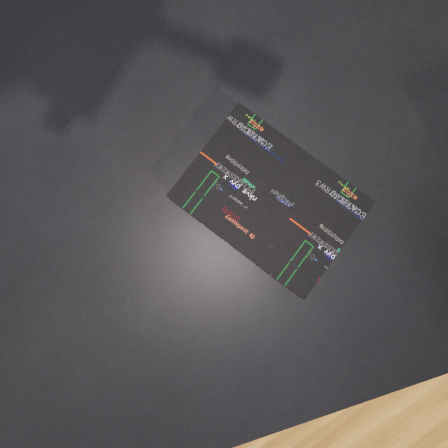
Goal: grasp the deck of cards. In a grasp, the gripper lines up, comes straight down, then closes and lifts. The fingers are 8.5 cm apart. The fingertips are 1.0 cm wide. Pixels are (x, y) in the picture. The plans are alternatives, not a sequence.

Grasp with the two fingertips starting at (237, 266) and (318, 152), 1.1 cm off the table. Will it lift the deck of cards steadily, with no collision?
Yes.

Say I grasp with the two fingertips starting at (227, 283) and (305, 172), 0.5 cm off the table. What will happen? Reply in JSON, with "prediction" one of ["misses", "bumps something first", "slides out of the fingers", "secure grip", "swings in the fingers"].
{"prediction": "bumps something first"}

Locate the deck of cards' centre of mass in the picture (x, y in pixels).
(268, 201)

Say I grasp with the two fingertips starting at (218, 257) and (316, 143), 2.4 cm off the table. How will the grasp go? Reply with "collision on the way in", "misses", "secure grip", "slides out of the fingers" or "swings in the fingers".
misses

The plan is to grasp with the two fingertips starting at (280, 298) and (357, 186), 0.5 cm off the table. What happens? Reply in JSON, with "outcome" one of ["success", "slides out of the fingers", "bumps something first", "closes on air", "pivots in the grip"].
{"outcome": "success"}

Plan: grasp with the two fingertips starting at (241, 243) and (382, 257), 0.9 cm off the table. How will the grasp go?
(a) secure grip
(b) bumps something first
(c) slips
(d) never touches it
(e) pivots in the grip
b

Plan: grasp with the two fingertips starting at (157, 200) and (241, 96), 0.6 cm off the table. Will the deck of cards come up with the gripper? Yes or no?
No
